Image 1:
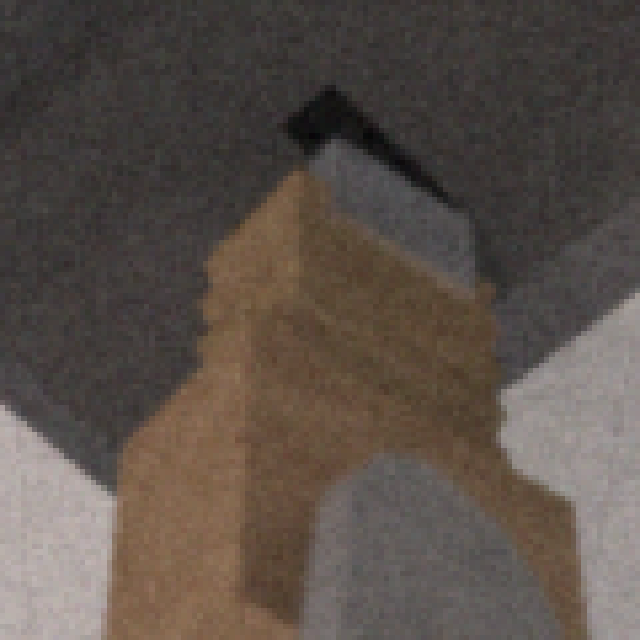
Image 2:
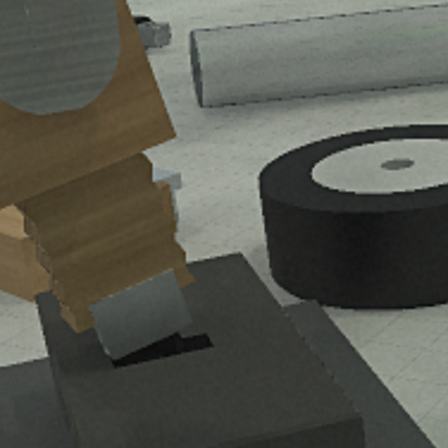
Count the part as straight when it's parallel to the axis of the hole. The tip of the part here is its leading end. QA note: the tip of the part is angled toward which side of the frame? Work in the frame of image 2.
Right
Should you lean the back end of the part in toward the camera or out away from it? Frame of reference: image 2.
toward
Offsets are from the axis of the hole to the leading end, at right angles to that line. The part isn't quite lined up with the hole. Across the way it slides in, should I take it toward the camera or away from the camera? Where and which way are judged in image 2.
away
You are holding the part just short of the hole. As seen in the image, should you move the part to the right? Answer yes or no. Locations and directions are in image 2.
Yes
